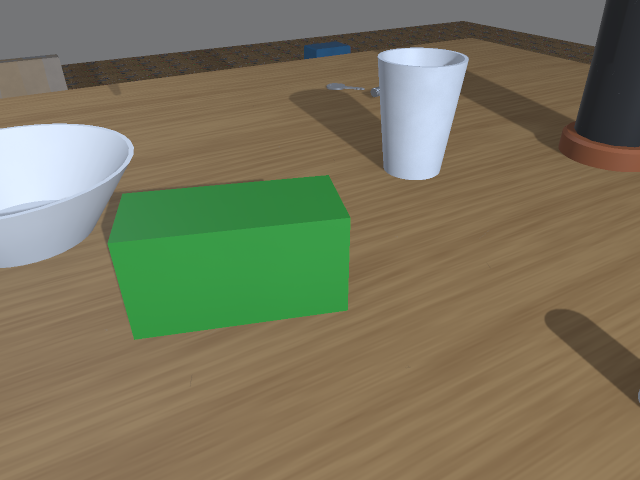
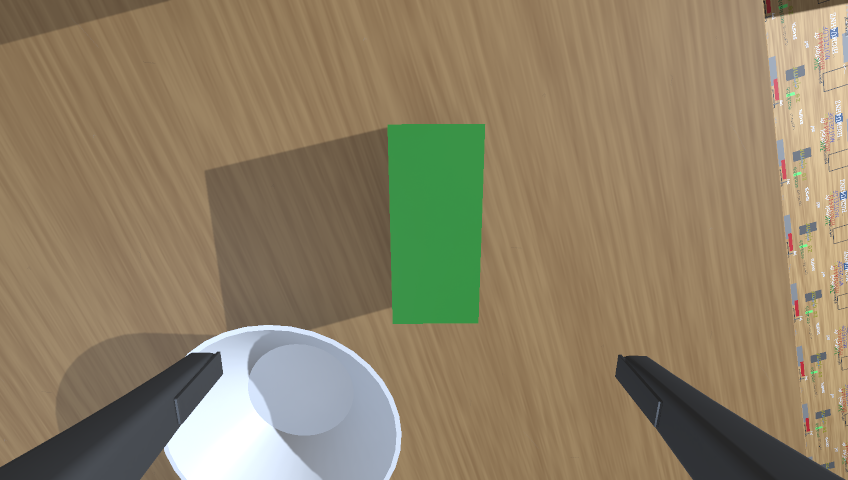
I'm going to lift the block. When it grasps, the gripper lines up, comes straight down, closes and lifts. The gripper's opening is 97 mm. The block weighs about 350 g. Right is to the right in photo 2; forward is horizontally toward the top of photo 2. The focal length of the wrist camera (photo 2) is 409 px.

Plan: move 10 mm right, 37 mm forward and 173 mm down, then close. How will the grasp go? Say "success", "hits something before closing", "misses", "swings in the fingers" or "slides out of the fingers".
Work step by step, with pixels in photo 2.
Open fingertips: [360, 159] and [513, 160]
Their height above the table: 31 mm
Way in: clear.
The fingers overlap it by 31 mm from their tips.
Width at the pads: 53 mm
Once gripped, the pads press on it head-on.
Weight: about 350 g
Center of mass: [434, 219], 38 mm horizontally from the middle of where it's gripped
The pads can hold that.
Answer: success

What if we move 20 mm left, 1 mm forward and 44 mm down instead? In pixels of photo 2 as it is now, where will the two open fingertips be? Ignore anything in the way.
[222, 290] and [501, 292]
